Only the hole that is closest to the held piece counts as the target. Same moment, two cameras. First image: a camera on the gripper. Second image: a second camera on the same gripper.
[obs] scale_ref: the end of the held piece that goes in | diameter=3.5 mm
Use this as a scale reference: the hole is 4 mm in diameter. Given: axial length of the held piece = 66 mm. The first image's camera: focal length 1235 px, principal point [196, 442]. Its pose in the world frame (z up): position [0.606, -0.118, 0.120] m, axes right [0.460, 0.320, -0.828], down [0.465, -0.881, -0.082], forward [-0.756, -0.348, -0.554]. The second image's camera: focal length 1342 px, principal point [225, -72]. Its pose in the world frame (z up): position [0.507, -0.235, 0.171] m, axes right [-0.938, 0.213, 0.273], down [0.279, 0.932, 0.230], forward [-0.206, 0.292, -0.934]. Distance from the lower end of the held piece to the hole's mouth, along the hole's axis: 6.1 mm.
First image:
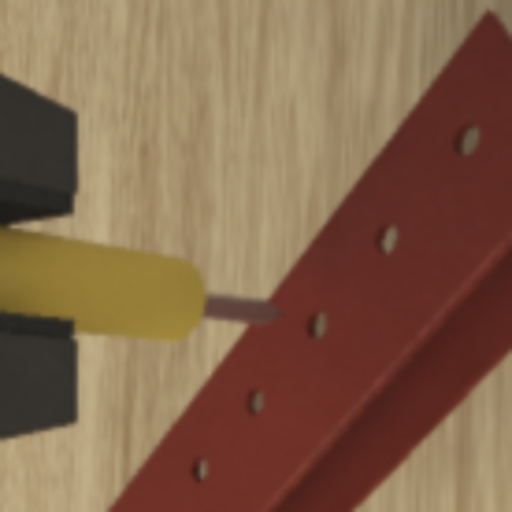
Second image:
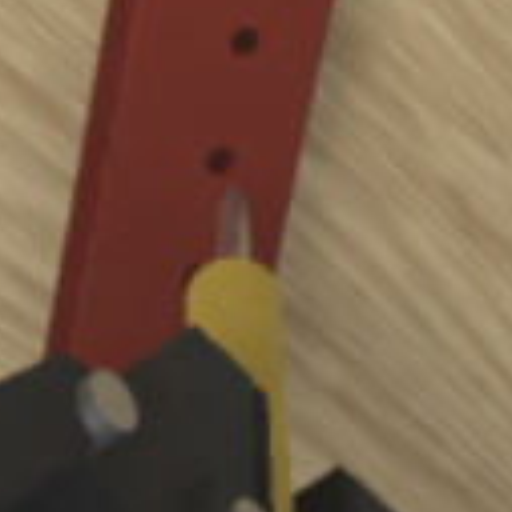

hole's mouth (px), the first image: [315, 324]
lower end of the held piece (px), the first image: [283, 314]
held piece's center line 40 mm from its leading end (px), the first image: [64, 285]
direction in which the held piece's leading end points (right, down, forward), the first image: [0.63, 0.00, 0.77]
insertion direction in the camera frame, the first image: [0.83, 0.08, 0.55]
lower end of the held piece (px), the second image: [232, 185]
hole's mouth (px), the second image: [221, 161]
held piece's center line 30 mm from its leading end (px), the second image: [234, 341]
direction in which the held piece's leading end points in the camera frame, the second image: [0.00, -0.36, 0.93]
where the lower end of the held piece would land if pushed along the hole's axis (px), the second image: [219, 166]
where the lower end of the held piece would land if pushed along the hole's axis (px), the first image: [319, 321]

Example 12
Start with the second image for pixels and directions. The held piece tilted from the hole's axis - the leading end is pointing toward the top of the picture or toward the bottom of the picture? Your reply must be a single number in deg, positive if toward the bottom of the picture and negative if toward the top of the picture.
-7

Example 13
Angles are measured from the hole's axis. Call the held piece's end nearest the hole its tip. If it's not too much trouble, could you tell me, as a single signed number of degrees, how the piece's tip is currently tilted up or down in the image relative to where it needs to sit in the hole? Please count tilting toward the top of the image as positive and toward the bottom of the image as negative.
+7°

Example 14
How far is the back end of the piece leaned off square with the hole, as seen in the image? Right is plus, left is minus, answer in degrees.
-16°

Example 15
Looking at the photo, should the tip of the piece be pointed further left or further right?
It should be pointed further left.
